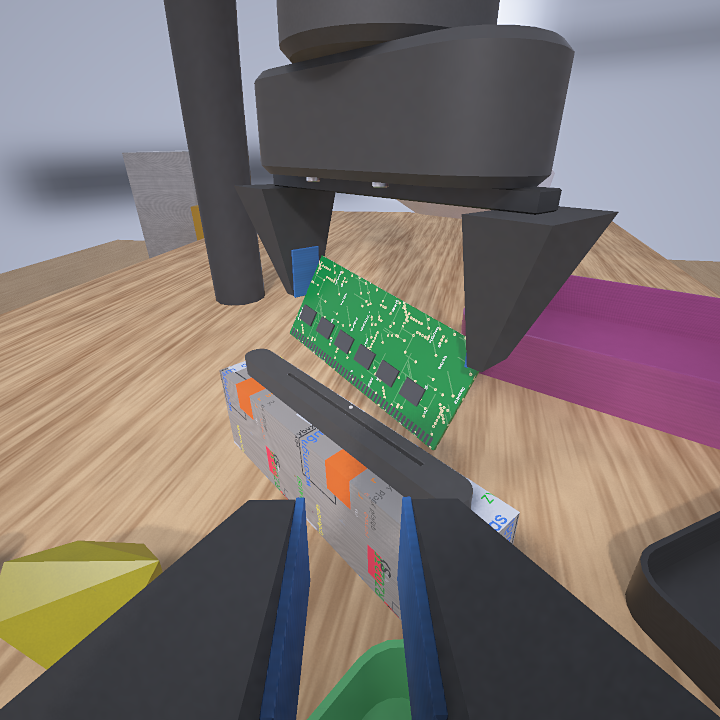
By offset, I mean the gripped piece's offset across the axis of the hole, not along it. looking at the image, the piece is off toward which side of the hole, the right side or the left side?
the right side
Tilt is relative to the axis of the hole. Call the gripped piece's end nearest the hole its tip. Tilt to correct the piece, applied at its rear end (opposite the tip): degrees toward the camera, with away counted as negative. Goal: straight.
10°
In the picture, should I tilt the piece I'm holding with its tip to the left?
No
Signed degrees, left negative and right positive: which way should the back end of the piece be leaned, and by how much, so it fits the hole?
-26°
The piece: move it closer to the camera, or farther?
Farther
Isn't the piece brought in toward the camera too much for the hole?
Yes
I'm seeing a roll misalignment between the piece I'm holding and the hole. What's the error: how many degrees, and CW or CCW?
2° CCW
